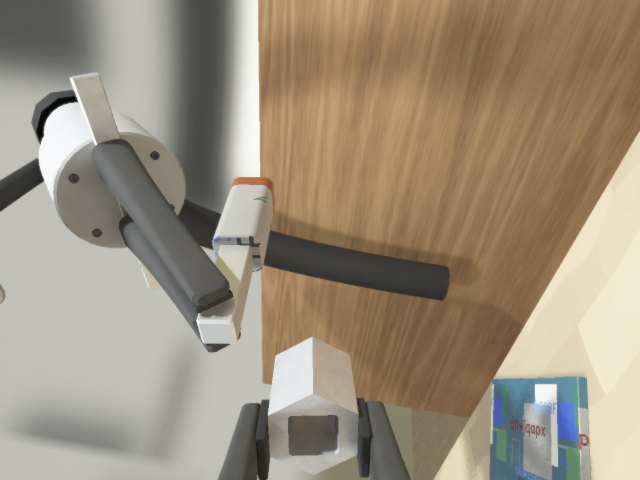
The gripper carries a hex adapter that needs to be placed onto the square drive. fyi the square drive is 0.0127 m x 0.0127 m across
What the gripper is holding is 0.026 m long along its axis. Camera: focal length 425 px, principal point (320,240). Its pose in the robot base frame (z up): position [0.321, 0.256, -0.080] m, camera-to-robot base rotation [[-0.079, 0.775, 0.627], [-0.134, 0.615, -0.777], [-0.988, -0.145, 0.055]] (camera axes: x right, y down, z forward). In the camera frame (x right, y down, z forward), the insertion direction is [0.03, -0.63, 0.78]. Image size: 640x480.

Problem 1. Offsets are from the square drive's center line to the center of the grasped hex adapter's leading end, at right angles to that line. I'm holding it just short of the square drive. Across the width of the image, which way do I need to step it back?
To the left.

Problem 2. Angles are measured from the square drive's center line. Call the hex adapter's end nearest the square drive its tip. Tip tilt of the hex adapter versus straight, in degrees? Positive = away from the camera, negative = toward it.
+20°

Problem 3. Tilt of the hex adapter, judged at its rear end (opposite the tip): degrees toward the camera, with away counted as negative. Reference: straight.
20°

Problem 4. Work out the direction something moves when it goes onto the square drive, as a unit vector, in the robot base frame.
[0.00, -0.99, 0.11]

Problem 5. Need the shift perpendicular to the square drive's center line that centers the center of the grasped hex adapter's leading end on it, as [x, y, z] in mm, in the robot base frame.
[2.8, 3.7, 33.8]

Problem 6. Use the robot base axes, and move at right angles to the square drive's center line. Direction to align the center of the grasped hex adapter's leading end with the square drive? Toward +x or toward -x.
+x

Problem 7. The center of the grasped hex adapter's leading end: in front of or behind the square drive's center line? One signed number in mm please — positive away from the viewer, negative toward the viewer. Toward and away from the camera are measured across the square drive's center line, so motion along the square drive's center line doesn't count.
-6

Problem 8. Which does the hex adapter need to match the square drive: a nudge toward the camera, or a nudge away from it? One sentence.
It needs a nudge away from the camera.

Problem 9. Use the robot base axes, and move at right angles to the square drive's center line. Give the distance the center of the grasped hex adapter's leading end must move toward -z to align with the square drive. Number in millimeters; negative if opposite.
-34

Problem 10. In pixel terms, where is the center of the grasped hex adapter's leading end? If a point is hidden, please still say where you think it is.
(312,372)

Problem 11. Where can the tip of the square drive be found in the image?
(216,334)

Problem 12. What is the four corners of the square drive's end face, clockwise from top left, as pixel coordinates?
(198,323), (229,324), (233,343), (204,343)

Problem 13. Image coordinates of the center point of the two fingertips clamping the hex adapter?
(313,418)

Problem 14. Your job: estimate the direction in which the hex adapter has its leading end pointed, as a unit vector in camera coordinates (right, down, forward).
[-0.02, -0.33, 0.94]

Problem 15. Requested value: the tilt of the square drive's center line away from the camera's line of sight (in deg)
53

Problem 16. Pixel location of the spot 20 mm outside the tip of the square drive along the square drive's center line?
(202,385)

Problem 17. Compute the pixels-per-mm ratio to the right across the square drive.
2.9

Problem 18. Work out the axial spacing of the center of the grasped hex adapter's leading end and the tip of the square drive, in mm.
15

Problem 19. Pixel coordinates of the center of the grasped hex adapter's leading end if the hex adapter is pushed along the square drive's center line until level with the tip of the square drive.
(314,335)

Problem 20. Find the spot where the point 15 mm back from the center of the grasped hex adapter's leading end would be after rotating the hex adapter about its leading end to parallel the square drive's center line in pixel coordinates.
(310,417)
